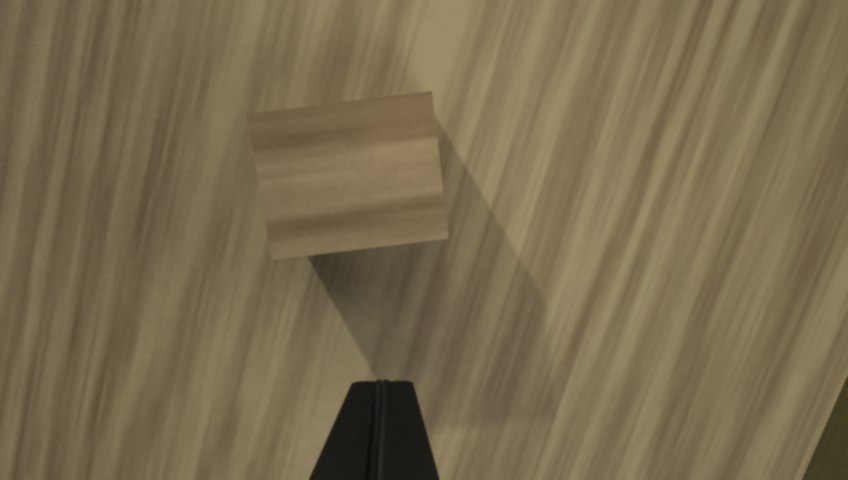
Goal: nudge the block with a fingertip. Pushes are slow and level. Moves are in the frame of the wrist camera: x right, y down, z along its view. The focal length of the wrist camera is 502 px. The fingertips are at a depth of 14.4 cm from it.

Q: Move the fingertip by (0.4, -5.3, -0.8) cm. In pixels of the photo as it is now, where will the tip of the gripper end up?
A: (394, 203)

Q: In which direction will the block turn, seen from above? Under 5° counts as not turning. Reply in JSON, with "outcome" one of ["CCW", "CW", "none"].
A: {"outcome": "CCW"}
